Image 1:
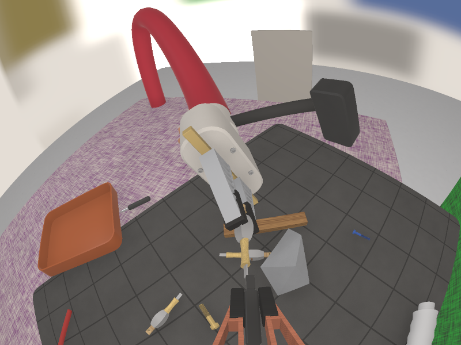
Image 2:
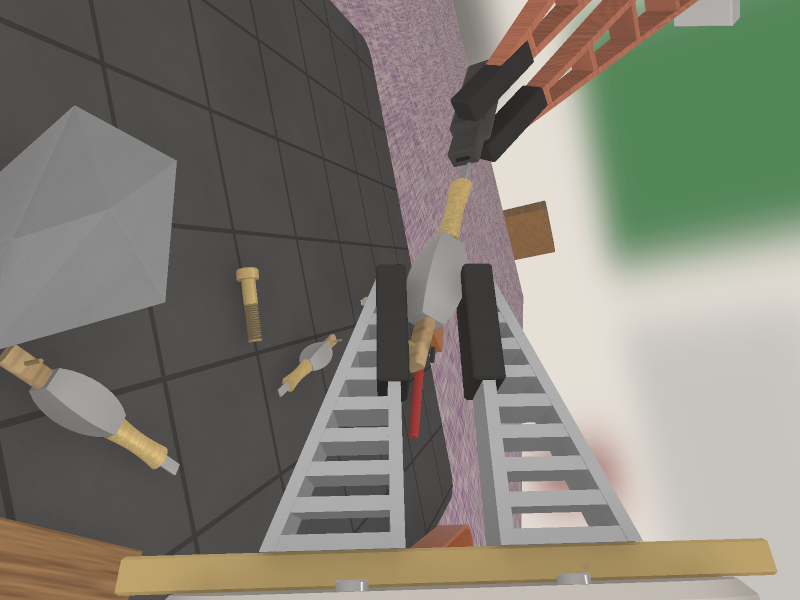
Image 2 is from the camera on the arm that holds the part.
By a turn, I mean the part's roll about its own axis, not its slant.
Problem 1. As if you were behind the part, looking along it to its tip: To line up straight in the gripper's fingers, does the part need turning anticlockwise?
yes
